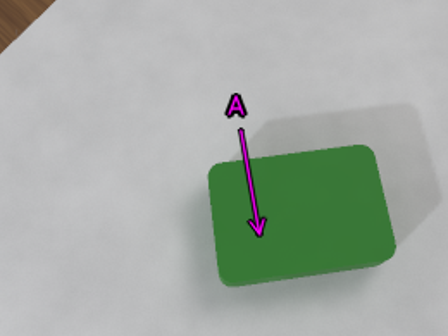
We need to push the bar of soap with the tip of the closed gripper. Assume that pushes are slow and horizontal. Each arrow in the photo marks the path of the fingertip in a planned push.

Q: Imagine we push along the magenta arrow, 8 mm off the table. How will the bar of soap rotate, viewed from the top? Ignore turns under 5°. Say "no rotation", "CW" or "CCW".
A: CCW
